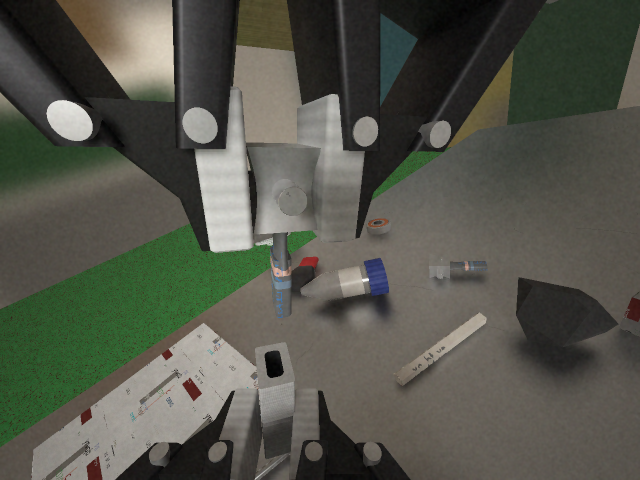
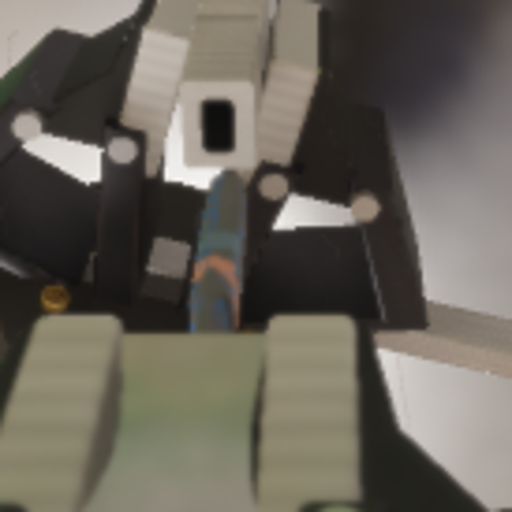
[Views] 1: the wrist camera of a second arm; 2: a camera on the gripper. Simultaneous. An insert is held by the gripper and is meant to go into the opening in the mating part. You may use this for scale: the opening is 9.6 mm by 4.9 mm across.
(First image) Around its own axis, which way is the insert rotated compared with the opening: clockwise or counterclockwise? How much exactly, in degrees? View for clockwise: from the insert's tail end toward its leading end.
0 degrees

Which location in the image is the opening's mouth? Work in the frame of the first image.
(273, 363)

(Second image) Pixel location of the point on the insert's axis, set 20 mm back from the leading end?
(209, 348)

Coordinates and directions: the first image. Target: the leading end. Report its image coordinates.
(281, 307)

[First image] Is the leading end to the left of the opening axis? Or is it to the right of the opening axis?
Right

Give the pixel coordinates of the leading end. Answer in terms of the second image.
(228, 202)

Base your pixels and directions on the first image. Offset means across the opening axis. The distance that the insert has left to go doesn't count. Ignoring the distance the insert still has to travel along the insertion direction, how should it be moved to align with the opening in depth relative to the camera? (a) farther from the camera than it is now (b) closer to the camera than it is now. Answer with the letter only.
b

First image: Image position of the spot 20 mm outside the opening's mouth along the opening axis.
(271, 310)

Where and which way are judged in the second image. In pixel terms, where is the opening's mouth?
(218, 126)

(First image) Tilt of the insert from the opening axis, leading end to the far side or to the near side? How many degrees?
0 degrees

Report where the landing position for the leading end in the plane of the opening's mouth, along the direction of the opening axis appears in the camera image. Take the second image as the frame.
(240, 108)

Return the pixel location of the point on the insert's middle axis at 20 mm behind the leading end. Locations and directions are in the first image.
(279, 243)

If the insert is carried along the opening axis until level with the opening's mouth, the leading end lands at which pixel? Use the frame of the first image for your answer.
(282, 353)
